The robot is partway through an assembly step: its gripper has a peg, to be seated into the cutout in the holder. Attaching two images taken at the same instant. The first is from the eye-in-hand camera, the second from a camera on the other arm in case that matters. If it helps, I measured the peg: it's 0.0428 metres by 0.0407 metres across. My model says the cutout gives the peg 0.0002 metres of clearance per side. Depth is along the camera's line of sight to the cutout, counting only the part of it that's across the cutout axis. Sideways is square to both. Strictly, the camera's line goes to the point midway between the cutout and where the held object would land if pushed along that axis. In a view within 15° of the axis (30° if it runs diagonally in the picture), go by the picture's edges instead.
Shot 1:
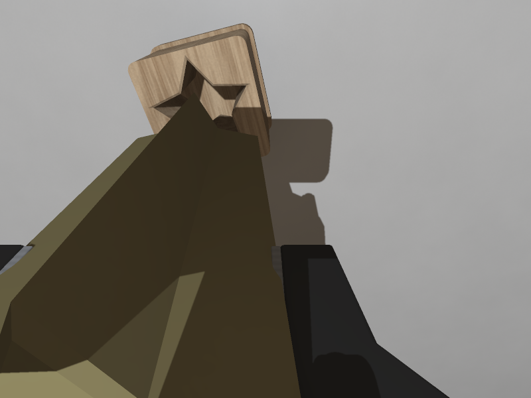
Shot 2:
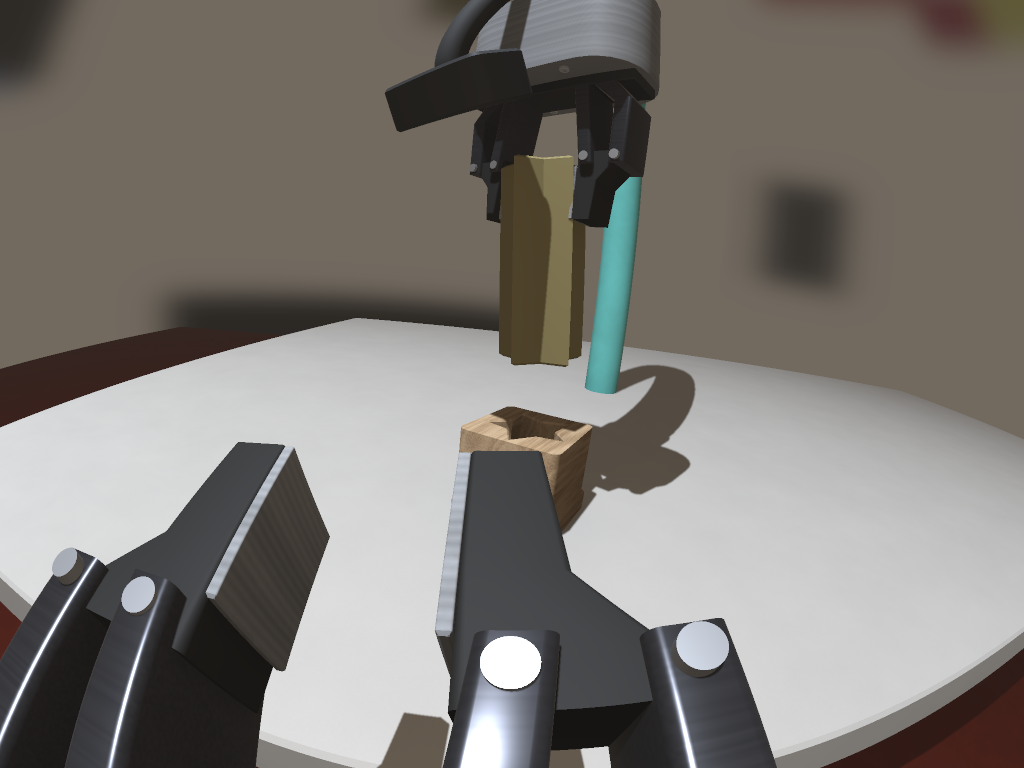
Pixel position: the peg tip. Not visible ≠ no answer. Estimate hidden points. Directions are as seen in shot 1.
(200, 154)
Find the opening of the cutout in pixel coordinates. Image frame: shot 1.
(203, 112)
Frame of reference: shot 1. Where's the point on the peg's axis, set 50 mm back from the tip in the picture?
(175, 224)
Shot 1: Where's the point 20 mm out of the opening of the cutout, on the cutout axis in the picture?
(196, 127)
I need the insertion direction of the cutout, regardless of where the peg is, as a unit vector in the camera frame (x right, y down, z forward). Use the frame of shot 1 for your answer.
[0.00, -0.52, 0.86]
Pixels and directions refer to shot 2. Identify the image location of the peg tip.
(539, 359)
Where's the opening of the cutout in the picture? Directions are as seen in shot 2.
(530, 427)
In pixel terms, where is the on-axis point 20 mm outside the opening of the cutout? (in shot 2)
(535, 388)
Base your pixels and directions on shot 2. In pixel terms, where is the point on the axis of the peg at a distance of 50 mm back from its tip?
(542, 258)
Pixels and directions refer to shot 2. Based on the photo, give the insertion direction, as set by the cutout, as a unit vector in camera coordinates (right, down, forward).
[-0.11, 0.97, 0.22]
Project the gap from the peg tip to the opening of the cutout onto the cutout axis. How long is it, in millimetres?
33.9 mm
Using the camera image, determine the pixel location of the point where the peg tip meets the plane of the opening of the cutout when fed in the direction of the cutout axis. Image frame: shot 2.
(531, 423)
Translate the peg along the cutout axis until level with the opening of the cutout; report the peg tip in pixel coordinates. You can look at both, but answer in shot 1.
(212, 124)
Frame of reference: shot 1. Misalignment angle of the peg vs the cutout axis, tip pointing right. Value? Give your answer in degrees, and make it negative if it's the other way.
0
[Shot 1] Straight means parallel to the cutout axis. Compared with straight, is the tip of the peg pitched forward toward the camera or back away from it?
The tip is pitched back away from the camera.
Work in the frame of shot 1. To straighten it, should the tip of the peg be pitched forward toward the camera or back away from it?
The tip should be pitched forward toward the camera.
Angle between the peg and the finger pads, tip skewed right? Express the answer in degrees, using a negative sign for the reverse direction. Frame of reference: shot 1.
-3
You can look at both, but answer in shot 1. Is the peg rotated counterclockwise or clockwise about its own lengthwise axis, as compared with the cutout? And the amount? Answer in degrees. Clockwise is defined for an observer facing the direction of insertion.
clockwise, 13°
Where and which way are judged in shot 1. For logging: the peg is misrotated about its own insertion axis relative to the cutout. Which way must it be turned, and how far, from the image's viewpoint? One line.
counterclockwise 13 degrees
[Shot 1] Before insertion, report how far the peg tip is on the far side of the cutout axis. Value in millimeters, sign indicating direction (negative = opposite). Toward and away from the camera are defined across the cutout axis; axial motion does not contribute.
3.3
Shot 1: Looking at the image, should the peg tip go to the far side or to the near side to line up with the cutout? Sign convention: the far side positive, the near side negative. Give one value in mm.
-3.3
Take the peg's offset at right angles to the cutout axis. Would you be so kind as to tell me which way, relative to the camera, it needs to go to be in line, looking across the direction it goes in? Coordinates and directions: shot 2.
Toward the camera
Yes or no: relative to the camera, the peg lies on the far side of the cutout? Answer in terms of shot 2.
Yes
